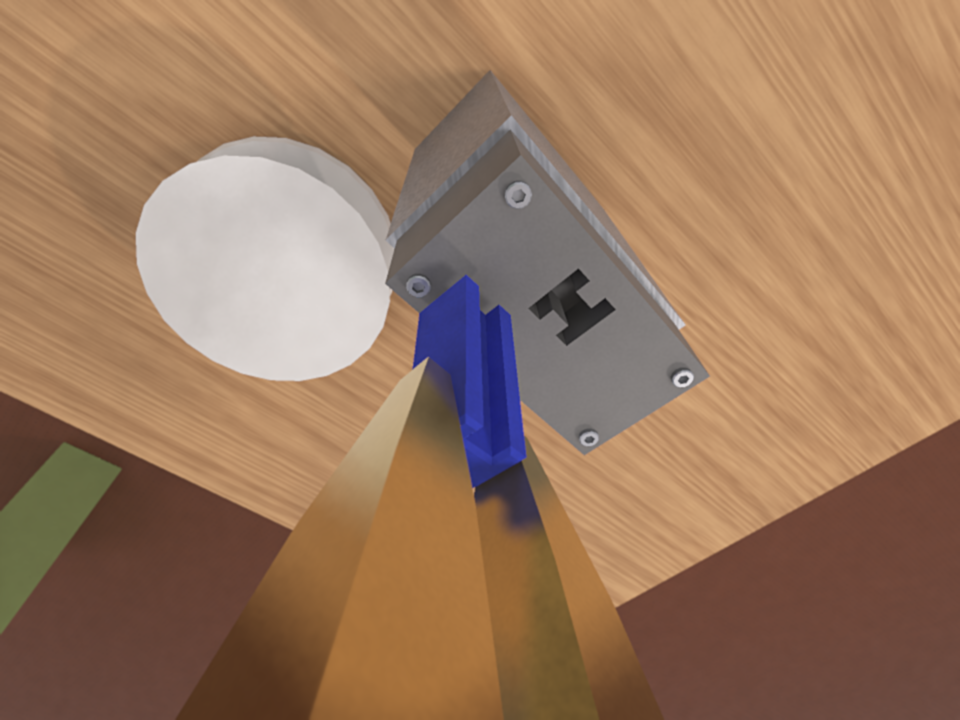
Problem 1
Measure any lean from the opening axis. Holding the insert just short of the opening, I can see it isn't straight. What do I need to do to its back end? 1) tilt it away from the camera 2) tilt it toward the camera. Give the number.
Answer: 2

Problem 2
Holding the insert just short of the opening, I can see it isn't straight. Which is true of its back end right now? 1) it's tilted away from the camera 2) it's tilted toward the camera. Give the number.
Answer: 1

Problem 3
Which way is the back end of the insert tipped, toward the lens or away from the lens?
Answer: Away from the lens

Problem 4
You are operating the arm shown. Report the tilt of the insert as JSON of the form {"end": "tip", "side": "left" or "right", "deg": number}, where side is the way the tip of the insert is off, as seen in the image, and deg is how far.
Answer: {"end": "tip", "side": "right", "deg": 2}

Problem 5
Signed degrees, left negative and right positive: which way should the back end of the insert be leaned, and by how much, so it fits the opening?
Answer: +2°

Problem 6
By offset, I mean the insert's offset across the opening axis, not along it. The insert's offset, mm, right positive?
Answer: -24.4 mm

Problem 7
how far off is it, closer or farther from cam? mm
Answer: closer, 8.3 mm

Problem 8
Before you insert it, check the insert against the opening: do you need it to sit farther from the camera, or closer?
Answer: Farther

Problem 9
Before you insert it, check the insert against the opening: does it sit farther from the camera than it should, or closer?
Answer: Closer
